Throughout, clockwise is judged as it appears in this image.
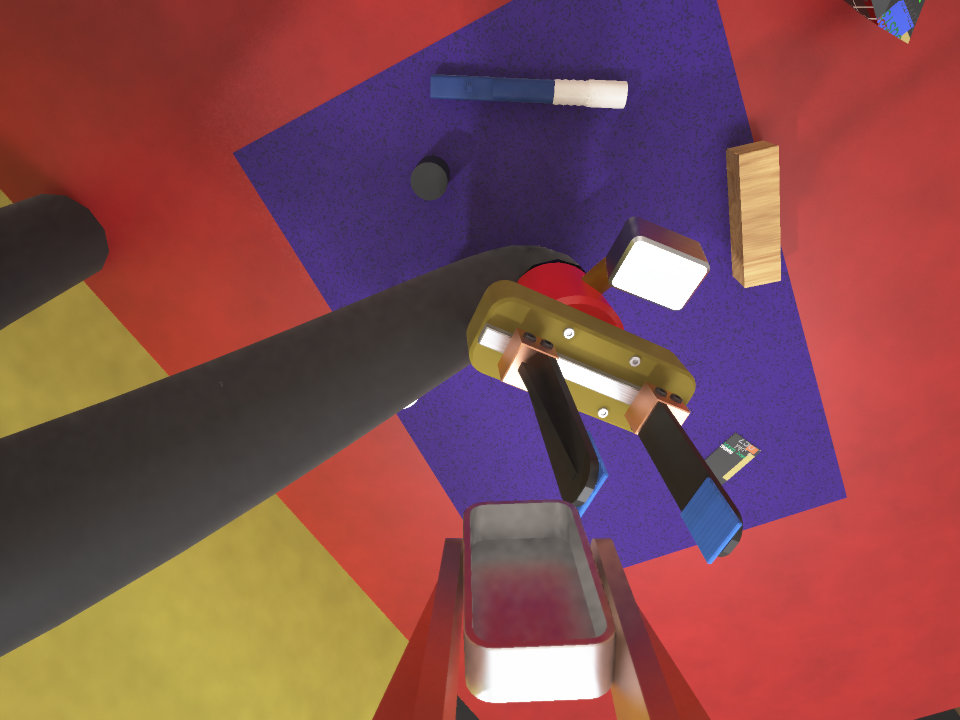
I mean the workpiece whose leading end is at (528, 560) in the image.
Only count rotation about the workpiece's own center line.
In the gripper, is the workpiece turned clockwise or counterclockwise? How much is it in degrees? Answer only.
counterclockwise, 3.1°

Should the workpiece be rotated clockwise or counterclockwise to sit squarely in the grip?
clockwise
